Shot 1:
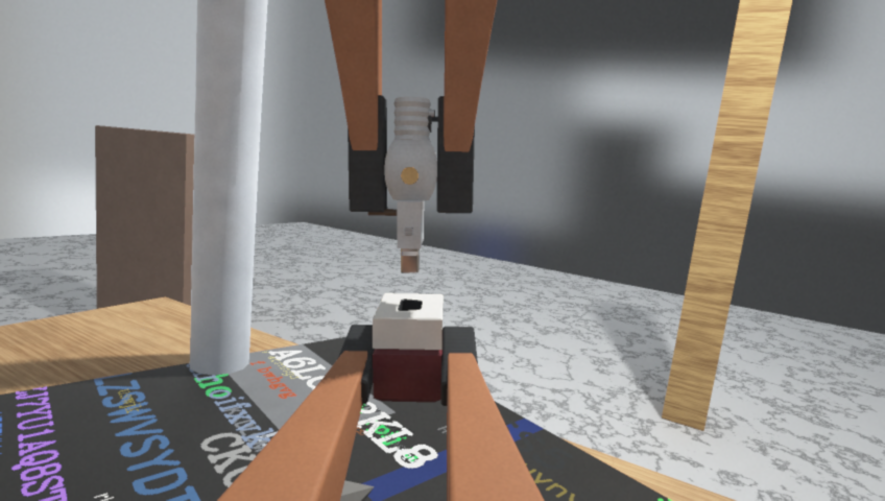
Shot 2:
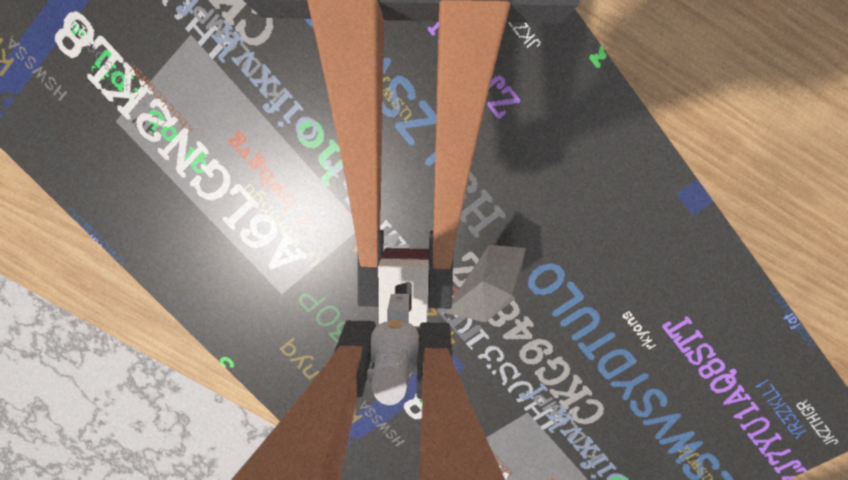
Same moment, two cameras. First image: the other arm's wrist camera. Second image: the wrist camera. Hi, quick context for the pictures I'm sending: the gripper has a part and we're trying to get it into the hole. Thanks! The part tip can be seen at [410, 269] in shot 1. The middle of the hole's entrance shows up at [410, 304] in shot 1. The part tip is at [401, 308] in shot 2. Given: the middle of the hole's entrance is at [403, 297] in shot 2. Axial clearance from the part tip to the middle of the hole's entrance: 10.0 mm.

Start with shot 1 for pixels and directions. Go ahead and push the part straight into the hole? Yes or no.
Yes. It's lined up and straight, so slide it straight in.
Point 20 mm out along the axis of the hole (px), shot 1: [411, 233]
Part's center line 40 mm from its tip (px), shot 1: [412, 120]
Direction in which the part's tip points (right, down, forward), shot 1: [-0.02, 0.98, 0.17]
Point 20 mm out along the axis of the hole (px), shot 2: [399, 321]
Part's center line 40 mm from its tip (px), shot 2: [390, 374]
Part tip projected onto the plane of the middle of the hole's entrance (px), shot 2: [403, 297]
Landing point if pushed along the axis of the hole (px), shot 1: [410, 304]
